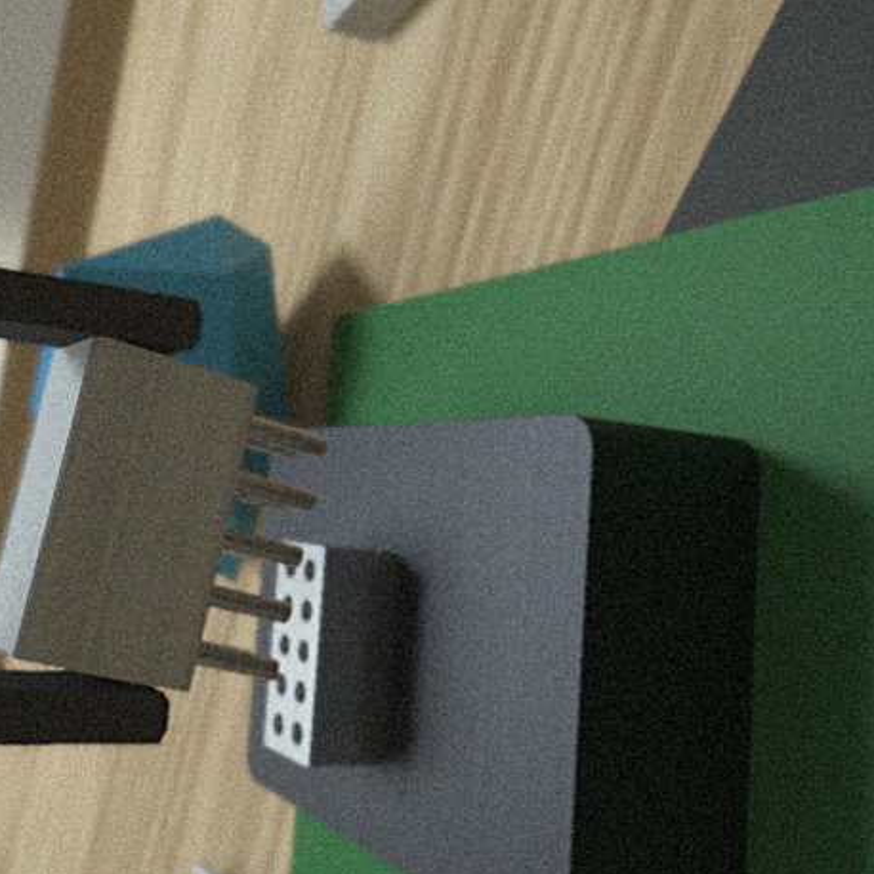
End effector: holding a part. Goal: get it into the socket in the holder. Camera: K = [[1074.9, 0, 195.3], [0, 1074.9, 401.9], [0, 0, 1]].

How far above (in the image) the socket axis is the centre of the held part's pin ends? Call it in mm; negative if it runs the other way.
9.8
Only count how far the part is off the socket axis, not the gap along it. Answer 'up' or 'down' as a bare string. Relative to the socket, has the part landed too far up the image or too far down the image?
up
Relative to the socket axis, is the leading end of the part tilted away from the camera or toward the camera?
Away
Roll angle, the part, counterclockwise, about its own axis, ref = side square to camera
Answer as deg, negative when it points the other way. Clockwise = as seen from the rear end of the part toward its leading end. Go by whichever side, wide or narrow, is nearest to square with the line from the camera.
3
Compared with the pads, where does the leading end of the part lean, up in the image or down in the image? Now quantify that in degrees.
Down, 9°
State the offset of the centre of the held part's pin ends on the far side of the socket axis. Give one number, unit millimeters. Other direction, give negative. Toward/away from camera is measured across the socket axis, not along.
-36.0
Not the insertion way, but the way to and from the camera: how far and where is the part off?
36.0 mm too close to the camera
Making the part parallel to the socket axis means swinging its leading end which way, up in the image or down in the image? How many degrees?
Up, 9°
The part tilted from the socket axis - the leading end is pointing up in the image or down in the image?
Down
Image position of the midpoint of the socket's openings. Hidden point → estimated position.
[293, 648]
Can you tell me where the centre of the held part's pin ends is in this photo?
[284, 555]
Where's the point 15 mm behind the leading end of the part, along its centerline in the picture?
[137, 517]
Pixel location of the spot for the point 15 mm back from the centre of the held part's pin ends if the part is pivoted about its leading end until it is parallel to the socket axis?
[132, 544]
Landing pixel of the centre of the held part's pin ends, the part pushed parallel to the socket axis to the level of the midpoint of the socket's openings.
[471, 568]
